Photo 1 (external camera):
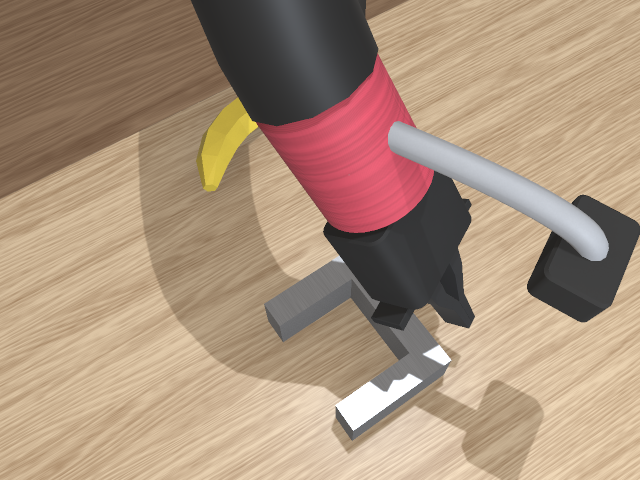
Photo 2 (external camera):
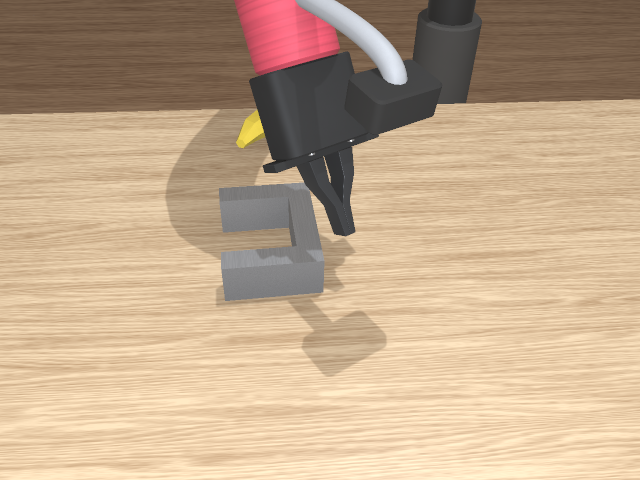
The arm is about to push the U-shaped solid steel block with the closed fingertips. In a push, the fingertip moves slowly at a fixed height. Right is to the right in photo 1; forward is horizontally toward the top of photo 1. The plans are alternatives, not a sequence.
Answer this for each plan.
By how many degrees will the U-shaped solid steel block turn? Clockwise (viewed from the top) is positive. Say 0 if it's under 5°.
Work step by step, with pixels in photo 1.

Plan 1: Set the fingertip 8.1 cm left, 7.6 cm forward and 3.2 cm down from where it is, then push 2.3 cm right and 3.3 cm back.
Center of mass: [365, 332]
Path: [332, 235] to [365, 277]
Looking along the push, its line passes 2.5 cm left of the center of mass.
Pushing on the left turns it clockwise.
Answer: 9

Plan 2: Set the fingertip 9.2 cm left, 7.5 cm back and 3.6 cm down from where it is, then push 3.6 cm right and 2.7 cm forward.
Center of mass: [365, 332]
Path: [316, 450] to [371, 407]
Looking along the push, its line passes 4.1 cm right of the center of mass.
Pushing on the right turns it counterclockwise.
Answer: -16

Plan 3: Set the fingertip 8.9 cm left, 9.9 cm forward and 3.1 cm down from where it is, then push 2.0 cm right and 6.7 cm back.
Center of mass: [365, 332]
Path: [320, 207] to [350, 292]
The line of the push goes through the center of mass.
That leaves almost no lever to turn it.
Answer: 0
